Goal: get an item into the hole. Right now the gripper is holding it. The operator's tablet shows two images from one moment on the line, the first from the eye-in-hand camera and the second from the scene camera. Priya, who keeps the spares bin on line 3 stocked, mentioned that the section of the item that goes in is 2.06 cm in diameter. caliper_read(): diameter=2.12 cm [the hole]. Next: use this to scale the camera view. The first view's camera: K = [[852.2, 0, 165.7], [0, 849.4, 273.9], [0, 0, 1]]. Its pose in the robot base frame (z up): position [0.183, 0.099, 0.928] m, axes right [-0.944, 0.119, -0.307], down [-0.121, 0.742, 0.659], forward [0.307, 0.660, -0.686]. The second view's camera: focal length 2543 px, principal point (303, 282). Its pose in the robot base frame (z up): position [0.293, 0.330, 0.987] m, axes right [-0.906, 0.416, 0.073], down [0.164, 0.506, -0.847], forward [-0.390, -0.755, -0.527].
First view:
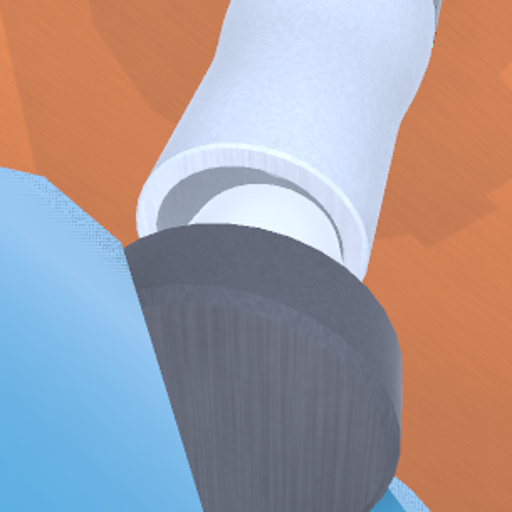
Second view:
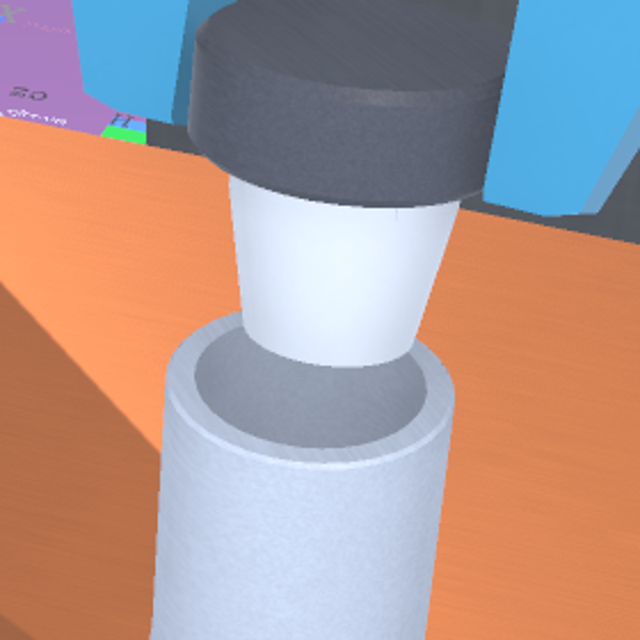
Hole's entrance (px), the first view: (247, 245)
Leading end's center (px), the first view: (263, 249)
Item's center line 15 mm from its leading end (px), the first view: (239, 338)
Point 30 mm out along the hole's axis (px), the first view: (163, 465)
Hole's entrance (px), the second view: (310, 380)
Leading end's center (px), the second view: (328, 329)
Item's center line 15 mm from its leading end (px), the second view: (346, 176)
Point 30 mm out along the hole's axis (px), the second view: (337, 86)
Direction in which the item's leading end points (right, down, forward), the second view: [-0.10, 0.91, 0.39]
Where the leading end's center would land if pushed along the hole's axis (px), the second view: (326, 359)
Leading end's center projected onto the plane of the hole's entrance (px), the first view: (270, 229)

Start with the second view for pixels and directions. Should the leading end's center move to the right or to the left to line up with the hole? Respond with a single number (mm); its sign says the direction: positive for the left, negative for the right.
1

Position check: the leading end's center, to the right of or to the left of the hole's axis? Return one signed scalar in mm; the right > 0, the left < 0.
1

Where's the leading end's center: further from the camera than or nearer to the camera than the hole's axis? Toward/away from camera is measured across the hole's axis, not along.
Further

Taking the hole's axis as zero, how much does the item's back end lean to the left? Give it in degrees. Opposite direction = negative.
-1

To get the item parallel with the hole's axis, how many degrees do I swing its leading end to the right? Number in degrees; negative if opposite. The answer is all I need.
1

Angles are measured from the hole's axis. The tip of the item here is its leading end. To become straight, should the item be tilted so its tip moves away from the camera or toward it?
It should be tilted so its tip moves away from the camera.

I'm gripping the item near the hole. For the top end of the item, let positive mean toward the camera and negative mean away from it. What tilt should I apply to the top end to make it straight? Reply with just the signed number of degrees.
9
